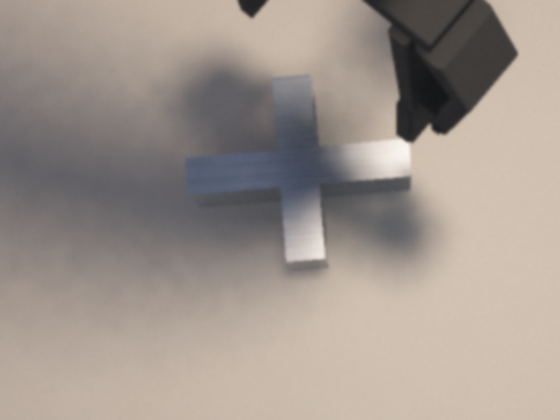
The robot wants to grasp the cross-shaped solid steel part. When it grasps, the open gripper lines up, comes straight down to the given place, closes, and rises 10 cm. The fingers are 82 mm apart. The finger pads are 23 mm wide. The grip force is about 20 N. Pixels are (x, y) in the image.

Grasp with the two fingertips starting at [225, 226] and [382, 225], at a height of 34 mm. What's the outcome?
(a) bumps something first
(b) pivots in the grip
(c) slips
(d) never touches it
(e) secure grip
d
